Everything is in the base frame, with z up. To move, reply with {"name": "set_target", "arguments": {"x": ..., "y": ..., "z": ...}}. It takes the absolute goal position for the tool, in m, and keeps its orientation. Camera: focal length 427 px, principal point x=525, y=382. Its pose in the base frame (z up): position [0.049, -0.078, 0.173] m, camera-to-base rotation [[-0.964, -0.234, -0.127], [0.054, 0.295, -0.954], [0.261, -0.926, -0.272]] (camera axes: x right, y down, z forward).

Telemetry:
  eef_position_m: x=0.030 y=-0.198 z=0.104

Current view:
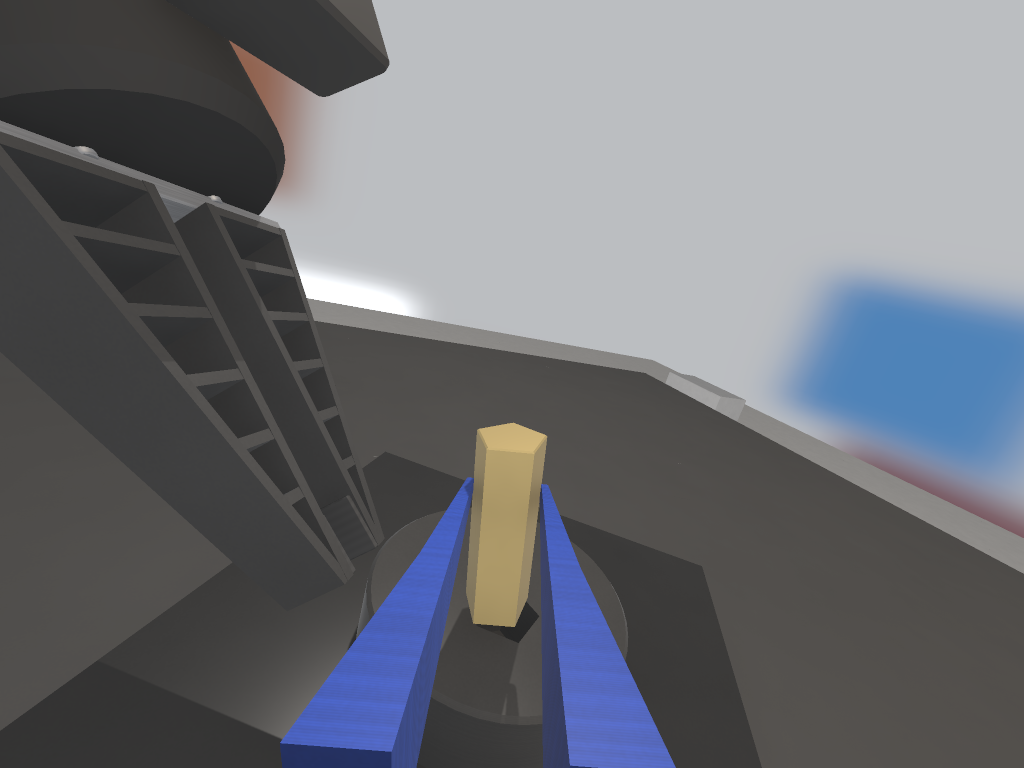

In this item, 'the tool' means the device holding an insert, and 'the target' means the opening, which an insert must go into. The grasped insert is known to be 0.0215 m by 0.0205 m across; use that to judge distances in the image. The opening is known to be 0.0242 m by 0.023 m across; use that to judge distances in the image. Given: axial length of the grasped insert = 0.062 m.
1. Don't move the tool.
{"name": "set_target", "arguments": {"x": 0.030, "y": -0.198, "z": 0.104}}

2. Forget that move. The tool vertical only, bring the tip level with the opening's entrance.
{"name": "set_target", "arguments": {"x": 0.030, "y": -0.198, "z": 0.098}}
